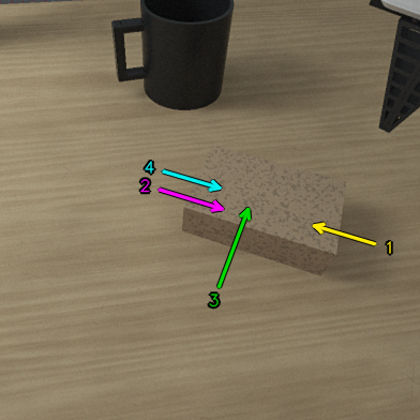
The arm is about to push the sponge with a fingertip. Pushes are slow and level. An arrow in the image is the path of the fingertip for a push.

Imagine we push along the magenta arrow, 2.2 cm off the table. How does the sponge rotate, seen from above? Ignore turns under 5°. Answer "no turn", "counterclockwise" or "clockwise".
counterclockwise
